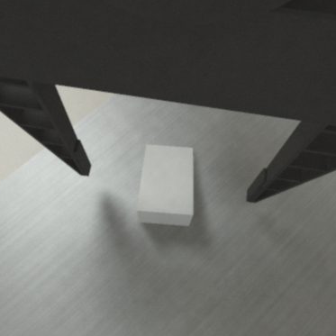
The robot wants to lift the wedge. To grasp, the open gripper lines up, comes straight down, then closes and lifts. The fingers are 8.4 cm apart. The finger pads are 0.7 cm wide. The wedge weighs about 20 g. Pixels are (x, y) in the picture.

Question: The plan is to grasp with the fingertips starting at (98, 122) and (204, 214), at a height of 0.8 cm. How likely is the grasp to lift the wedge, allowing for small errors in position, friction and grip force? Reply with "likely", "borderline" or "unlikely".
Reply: borderline
